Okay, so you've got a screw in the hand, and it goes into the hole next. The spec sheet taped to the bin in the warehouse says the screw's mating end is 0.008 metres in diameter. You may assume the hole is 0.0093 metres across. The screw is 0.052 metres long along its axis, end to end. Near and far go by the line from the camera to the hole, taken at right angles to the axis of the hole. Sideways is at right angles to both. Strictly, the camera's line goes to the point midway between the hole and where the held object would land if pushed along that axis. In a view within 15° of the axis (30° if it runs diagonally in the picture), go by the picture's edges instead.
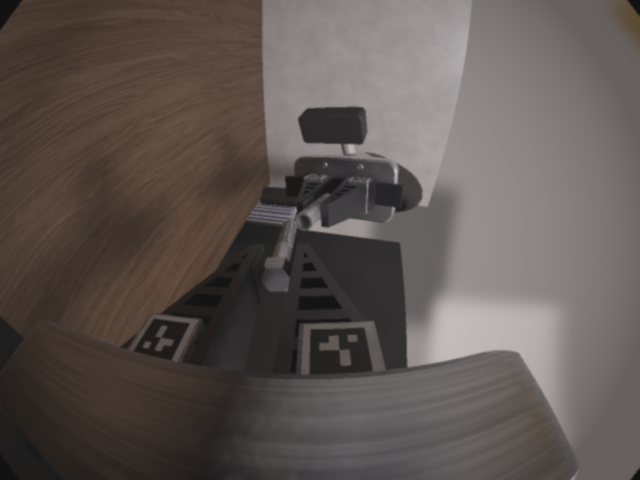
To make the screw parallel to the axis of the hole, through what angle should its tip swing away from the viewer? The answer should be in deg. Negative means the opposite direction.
-16
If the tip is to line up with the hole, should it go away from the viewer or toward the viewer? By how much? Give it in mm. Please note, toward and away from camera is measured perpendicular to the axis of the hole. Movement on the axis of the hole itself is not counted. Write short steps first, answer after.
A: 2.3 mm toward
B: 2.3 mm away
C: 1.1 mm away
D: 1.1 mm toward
Tip at (289, 226), hole at (303, 221)
Gap along the axis ≈ 16.9 mm
Pushed straight in, it lands at (302, 215)
Its miss has a component of 3.1 px toward the viewer
Scale that way ≈ 1.33 px/mm
Offset = 3.1 / 1.33 = 2.3 mm
=> B
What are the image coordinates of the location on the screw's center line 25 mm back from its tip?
(284, 246)
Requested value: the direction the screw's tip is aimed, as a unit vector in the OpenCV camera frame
[-0.02, -0.45, 0.89]
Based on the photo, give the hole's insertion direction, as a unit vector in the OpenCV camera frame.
[0.34, -0.43, 0.84]
